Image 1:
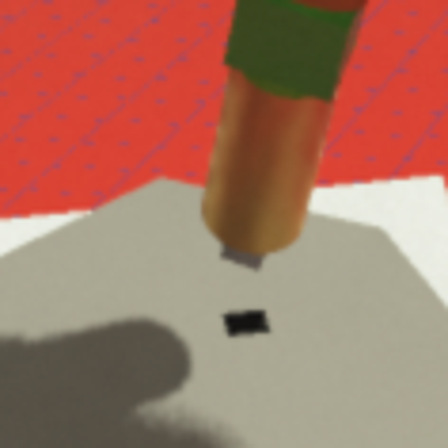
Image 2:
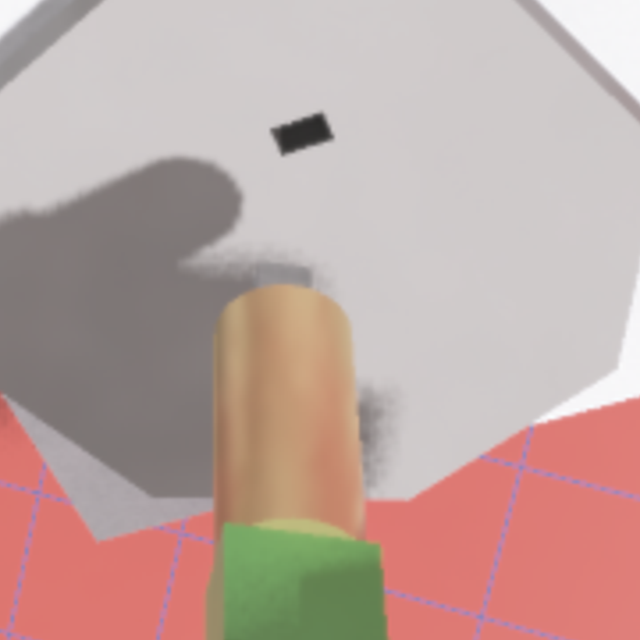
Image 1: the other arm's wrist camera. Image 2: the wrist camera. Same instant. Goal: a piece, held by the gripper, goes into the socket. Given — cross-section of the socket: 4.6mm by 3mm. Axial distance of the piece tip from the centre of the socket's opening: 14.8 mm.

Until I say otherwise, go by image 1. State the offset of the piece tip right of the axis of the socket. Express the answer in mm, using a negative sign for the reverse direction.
-2.0

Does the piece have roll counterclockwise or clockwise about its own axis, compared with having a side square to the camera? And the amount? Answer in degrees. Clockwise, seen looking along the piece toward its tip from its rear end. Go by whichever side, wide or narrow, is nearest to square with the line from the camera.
Hard to tell from this view: probably between 20 deg clockwise and 8 deg counterclockwise. A closer look or another angle would help.

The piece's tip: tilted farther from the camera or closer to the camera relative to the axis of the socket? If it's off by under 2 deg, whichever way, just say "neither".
neither

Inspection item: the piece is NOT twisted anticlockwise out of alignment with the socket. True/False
True

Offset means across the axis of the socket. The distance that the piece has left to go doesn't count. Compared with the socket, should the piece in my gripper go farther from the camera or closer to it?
It should go farther from the camera.

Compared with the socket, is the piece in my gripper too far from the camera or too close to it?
It's too close to the camera.

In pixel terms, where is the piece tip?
(243, 255)

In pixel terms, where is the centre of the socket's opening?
(246, 322)

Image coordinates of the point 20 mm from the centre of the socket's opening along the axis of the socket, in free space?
(275, 210)

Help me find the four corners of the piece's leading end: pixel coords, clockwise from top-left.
(228, 239), (266, 253), (258, 272), (219, 257)

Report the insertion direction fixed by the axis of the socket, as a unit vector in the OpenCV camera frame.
[-0.08, 0.52, 0.85]

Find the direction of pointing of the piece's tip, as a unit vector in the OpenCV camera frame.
[-0.08, 0.53, 0.84]

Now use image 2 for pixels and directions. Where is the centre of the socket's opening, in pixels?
(302, 134)

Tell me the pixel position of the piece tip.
(281, 275)

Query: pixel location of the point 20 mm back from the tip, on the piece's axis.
(287, 457)

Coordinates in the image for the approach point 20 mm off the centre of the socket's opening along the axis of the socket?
(311, 295)

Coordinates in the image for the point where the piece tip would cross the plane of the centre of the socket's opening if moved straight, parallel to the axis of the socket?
(275, 158)

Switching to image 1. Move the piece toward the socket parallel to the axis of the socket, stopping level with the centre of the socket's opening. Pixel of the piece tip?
(223, 338)

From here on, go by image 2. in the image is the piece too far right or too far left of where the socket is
too far left

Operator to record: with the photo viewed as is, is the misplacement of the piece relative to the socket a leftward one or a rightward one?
Leftward
